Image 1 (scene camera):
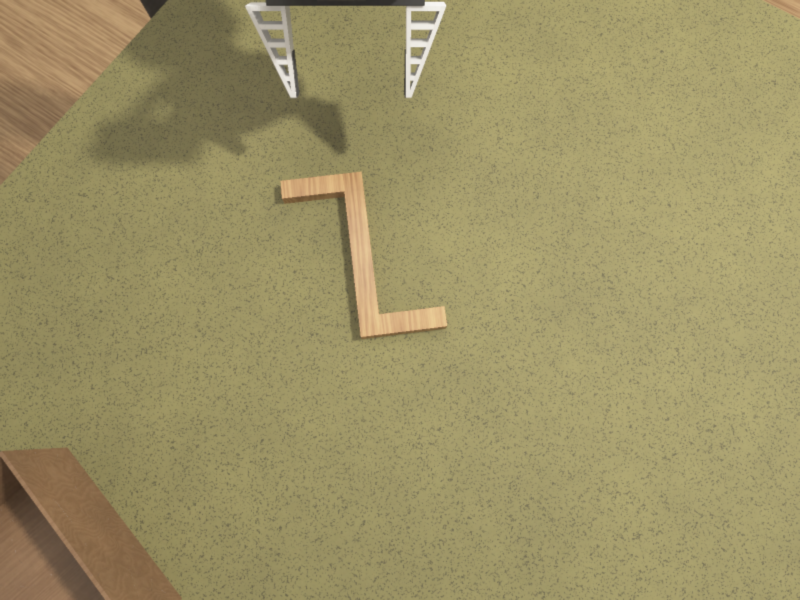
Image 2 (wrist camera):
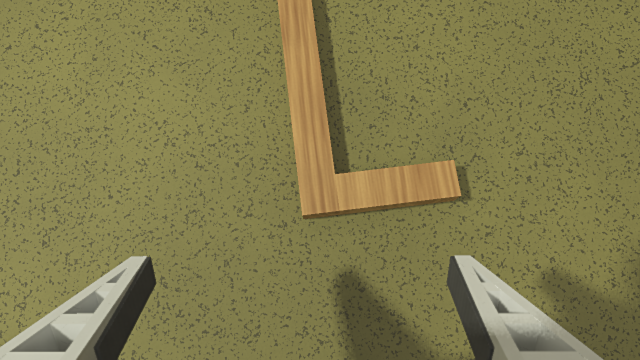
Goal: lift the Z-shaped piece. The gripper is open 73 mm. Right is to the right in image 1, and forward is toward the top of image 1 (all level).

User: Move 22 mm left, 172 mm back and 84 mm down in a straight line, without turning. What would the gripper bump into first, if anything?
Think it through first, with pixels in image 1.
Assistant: Path of the gripper's tip: (351, 95) to (327, 359)
Height above the table: 75 mm to -9 mm
After 154 mm, a finger hits the Z-shaped piece at (386, 313).
Answer: The Z-shaped piece
